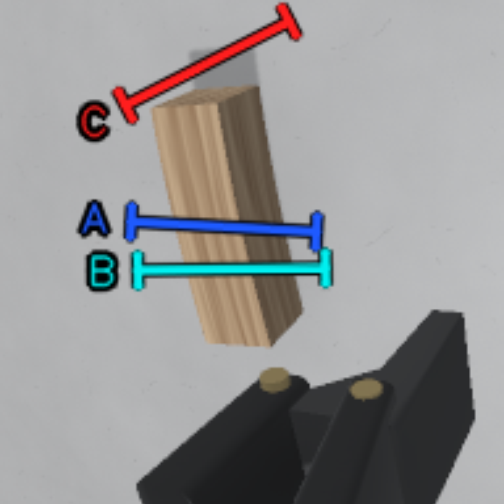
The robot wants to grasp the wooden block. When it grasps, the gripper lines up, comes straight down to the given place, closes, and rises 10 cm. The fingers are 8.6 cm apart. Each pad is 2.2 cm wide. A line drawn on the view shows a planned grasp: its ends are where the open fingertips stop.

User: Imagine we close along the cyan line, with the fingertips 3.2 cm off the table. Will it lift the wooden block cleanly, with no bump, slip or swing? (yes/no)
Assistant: no
